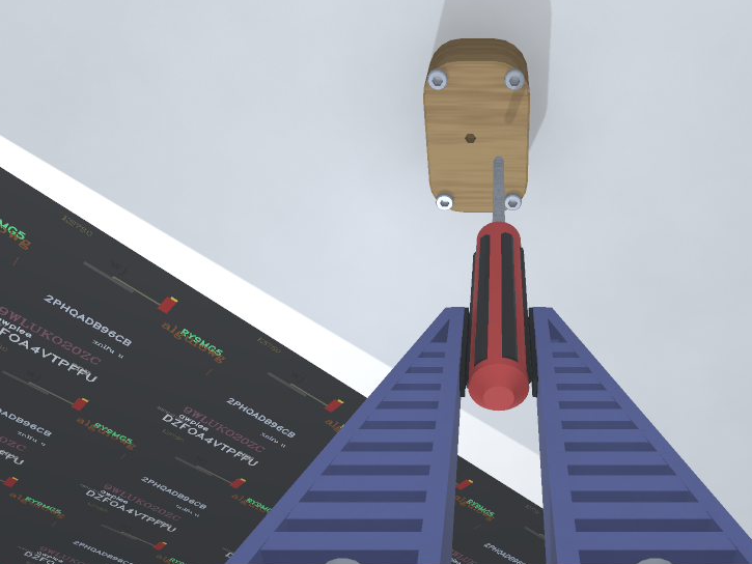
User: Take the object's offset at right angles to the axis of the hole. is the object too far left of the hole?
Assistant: no

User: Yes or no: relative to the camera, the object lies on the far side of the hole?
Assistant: Yes

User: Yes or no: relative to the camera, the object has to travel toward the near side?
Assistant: Yes

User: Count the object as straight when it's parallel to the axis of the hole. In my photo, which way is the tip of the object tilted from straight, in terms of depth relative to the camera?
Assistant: Away from the camera

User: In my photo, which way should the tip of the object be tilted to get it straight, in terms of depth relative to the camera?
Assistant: Toward the camera
